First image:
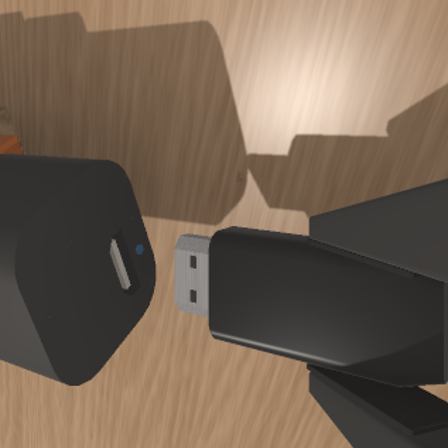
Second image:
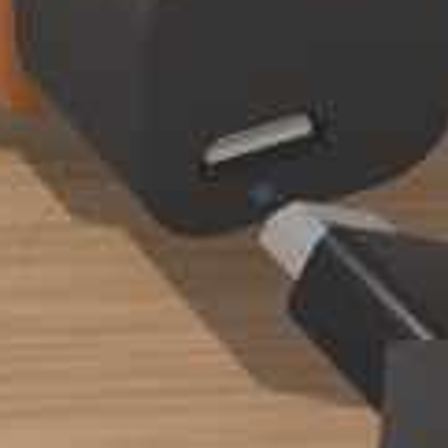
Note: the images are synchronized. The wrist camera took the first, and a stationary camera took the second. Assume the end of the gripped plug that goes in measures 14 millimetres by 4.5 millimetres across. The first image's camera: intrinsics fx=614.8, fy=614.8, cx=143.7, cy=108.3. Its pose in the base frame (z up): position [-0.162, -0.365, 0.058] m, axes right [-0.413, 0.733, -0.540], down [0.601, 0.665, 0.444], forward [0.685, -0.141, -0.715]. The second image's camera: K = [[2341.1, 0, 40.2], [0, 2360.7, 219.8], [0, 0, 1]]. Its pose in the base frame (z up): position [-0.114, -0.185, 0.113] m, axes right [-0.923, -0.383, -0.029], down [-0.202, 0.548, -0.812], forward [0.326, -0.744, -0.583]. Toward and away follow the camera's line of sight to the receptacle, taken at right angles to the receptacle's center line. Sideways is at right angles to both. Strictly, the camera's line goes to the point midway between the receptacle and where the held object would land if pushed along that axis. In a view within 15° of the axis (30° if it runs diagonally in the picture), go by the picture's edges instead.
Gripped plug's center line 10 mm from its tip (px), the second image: (383,285)
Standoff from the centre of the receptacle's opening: 12.3 mm
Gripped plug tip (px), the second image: (325,226)
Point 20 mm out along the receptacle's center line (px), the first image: (211,282)
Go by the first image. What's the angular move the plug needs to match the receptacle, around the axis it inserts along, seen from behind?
26.3 degrees counterclockwise
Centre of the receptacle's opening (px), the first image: (124,265)
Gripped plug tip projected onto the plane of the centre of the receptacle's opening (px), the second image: (259,160)
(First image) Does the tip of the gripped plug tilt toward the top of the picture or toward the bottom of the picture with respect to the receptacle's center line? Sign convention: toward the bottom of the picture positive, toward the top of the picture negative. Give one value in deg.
0.0
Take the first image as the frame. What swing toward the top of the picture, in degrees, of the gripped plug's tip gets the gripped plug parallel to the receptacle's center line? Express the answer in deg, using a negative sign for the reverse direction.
0.0
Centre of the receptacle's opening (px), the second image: (264,146)
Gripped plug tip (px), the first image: (180,272)
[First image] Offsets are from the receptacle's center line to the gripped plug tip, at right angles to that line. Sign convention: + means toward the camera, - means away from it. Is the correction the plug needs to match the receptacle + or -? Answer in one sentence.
The correction is +.
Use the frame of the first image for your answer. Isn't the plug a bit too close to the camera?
No
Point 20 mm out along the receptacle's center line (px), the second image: (375,257)
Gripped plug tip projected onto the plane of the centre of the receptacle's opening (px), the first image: (128,262)
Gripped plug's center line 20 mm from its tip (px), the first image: (279,291)
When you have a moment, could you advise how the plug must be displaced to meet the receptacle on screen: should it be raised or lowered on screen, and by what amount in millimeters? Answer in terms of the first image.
Lowered, 0.7 mm
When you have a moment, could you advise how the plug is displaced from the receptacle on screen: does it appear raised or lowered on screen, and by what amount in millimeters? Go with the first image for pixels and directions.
Raised, 0.7 mm
